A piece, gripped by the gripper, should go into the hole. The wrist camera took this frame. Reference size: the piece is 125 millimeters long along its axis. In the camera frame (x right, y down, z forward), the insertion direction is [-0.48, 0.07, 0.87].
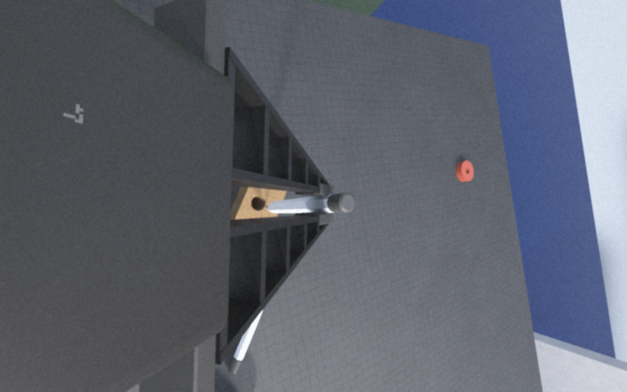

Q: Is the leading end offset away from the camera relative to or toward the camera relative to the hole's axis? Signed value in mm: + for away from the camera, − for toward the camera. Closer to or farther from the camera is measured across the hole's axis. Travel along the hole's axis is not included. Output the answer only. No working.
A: 4.8

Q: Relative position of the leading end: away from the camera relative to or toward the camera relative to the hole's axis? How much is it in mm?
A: away, 4.8 mm

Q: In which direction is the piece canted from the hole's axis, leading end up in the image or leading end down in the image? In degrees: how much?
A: 0 degrees

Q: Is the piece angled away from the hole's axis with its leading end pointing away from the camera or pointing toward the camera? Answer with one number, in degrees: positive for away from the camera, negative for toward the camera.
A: -1

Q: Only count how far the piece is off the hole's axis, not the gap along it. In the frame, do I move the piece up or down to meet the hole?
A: up

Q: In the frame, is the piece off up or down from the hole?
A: down
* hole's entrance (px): (258, 203)
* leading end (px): (264, 207)
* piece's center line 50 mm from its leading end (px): (286, 206)
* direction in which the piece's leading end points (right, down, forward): [-0.49, 0.06, 0.87]

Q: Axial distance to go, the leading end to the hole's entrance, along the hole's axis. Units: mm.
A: Unclear at this size: roughly 0 to 5 mm. A closer look would help.
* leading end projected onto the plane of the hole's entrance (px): (264, 207)
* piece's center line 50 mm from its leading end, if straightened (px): (285, 205)
